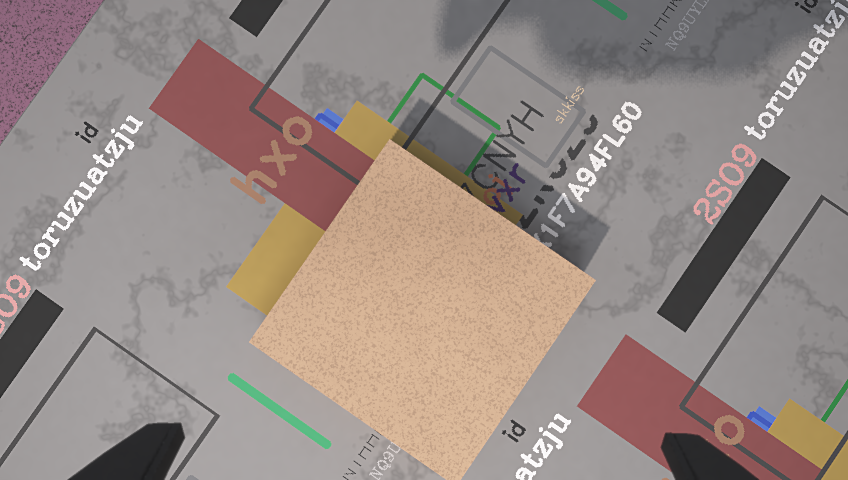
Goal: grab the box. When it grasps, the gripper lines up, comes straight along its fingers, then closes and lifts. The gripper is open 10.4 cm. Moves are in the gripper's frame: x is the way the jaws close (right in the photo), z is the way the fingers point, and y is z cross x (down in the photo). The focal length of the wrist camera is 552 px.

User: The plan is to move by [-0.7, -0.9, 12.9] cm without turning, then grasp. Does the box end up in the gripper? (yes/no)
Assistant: no

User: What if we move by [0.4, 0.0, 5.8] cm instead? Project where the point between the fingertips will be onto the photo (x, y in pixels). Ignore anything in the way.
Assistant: [438, 287]

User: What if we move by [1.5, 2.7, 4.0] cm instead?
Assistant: [472, 396]

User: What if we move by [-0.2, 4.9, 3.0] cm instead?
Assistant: [416, 472]

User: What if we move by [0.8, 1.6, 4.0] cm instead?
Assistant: [451, 366]

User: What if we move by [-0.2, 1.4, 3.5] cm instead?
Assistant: [417, 372]

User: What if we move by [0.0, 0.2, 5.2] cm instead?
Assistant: [425, 304]

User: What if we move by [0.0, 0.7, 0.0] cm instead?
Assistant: [422, 455]
